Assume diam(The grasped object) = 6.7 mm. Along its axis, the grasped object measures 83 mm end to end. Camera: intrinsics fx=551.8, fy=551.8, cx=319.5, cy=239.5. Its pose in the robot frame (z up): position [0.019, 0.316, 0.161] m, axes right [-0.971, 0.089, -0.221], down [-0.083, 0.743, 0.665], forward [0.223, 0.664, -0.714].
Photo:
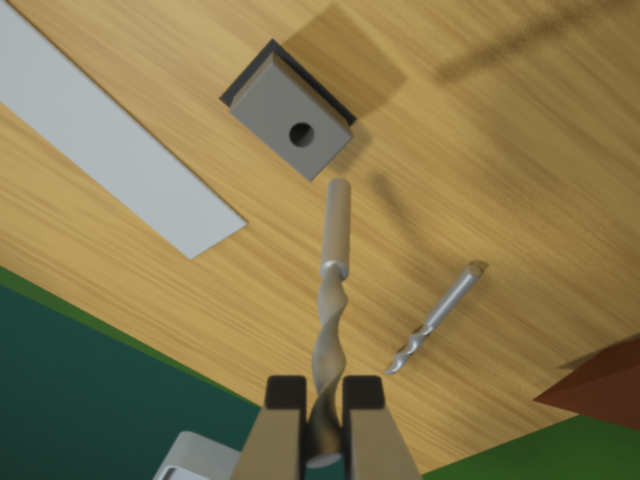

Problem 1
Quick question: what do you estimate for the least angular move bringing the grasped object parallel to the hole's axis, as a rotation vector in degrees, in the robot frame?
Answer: [12, -8, 1]

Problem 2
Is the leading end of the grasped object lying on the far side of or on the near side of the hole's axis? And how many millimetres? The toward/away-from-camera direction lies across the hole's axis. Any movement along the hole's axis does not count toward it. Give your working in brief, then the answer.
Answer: Leading end at x=339, y=187, hole at x=301, y=135
Gap along the axis ≈ 14.1 mm
Pushed straight in, it lands at x=334, y=171
Its miss has a component of 43.1 px to the far side
Scale that way ≈ 3.27 px/mm
Offset = 43.1 / 3.27 = 13.2 mm
Final answer: 13.2 mm to the far side

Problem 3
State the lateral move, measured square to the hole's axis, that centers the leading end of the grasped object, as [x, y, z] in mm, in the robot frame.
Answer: [9.1, -11.8, -0.6]

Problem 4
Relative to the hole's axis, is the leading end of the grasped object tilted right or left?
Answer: Right

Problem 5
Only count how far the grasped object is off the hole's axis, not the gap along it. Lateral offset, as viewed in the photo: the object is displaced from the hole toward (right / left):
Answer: Right

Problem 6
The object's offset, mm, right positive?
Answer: 7.0 mm

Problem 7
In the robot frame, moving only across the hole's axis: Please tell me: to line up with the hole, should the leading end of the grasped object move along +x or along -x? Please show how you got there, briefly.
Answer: Move right ≈ -7.0 mm, along [-0.93, -0.11, -0.34]
Move to the far side ≈ -13.2 mm, along [-0.19, 0.95, 0.23]
x: -7.0 × -0.93 + -13.2 × -0.19 = 9.0 mm
Final answer: +x

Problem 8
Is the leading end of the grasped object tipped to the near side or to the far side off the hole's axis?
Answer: Near side

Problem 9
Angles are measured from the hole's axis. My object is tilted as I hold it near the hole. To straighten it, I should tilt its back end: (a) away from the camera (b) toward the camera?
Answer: b

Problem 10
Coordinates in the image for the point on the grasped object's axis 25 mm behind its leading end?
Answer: x=336, y=241

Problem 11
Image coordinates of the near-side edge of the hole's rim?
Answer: x=298, y=122

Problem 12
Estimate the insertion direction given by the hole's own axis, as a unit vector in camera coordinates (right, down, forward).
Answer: [-0.07, -0.42, 0.90]

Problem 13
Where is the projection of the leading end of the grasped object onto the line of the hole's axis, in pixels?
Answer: x=303, y=148
